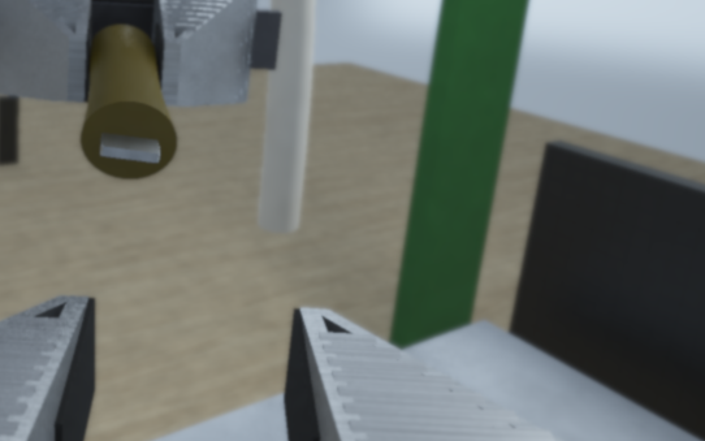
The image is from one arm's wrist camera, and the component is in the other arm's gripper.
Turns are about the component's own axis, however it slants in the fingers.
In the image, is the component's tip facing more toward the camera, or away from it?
toward
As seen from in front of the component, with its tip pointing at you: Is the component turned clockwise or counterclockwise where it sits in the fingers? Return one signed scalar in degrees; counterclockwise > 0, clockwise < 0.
-6
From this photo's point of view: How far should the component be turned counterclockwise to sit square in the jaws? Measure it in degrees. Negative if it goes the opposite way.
6
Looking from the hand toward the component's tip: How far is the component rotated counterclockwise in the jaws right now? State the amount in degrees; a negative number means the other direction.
6
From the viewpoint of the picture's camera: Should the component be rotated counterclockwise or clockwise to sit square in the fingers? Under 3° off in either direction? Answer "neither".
counterclockwise
